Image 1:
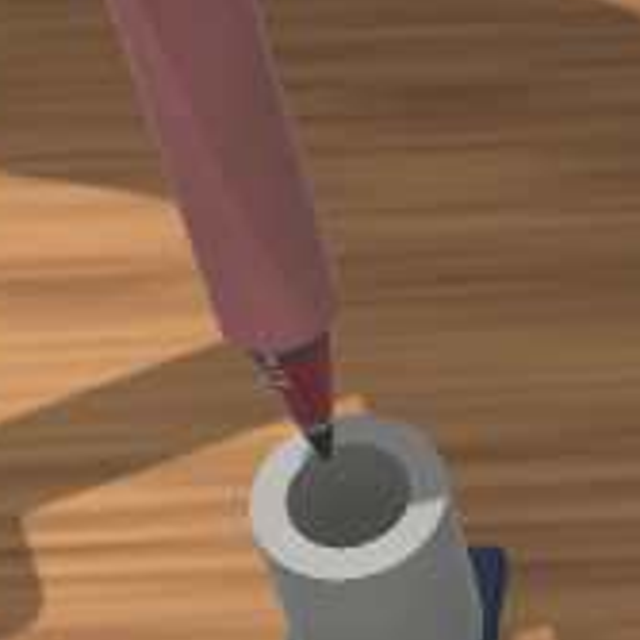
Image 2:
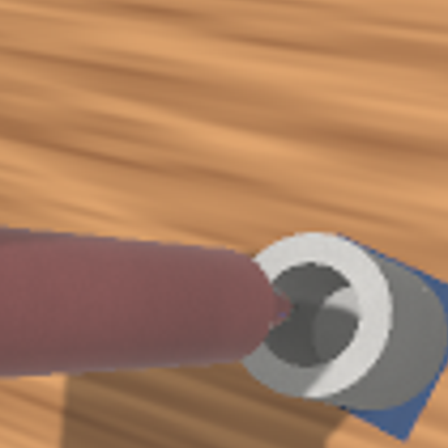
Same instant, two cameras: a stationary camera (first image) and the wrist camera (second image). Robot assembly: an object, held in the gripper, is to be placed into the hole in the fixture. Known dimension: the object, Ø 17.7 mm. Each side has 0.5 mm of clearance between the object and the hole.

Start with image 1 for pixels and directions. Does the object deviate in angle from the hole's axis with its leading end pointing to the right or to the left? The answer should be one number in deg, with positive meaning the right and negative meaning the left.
0
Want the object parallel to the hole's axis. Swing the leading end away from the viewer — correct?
yes
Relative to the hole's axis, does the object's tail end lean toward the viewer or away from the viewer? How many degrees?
7° away
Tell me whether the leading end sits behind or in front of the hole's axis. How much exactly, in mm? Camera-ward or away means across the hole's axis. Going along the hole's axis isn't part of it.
0.1 mm in front
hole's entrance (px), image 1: x=348, y=495
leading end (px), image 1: x=326, y=455
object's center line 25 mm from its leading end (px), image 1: x=288, y=335
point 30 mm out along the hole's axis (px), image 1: x=309, y=371
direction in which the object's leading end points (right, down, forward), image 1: [0.15, 0.65, 0.74]
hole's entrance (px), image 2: x=307, y=314
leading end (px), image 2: x=293, y=307
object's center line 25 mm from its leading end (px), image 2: x=234, y=306
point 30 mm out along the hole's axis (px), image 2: x=241, y=292
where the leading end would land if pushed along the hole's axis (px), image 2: x=315, y=314
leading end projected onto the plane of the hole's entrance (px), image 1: x=339, y=498
